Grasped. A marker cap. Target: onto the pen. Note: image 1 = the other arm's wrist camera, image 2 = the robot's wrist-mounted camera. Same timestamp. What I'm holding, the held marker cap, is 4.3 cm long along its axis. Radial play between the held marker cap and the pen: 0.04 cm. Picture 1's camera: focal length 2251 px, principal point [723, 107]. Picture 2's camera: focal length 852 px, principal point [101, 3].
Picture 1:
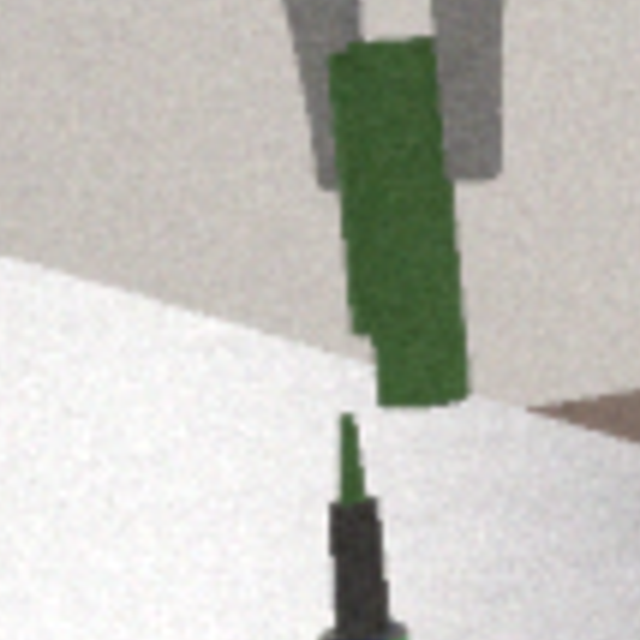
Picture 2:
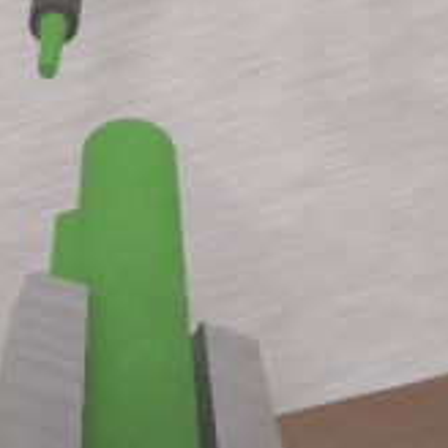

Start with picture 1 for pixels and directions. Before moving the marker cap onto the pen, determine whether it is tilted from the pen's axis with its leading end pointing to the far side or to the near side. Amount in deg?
Near side, 1 deg

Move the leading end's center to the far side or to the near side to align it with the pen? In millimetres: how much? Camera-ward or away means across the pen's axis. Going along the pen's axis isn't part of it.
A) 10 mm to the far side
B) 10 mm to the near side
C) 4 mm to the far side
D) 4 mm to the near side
A

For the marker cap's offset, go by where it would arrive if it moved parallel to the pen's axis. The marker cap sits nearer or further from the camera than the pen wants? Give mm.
Nearer, 10 mm.

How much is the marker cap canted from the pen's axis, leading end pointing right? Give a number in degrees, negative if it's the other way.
1

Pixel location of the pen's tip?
[347, 414]

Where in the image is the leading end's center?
[424, 401]

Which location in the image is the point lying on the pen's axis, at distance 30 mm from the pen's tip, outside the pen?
[328, 171]

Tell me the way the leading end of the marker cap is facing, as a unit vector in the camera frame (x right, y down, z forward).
[0.08, 1.00, 0.04]

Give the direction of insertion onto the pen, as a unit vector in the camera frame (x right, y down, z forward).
[0.06, 1.00, 0.06]

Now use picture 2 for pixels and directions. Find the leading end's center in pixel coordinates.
[128, 155]

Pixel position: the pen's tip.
[47, 71]

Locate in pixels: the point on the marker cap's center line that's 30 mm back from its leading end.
[129, 369]

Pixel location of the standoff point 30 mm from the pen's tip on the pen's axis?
[22, 266]

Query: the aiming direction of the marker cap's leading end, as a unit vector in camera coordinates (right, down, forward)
[0.03, -0.46, 0.89]

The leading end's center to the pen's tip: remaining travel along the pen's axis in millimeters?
3 mm

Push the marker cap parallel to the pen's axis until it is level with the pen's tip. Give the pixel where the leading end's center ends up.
[128, 142]

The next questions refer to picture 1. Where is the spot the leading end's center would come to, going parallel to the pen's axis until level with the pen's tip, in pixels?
[426, 422]

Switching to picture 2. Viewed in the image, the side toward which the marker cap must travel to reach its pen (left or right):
Left
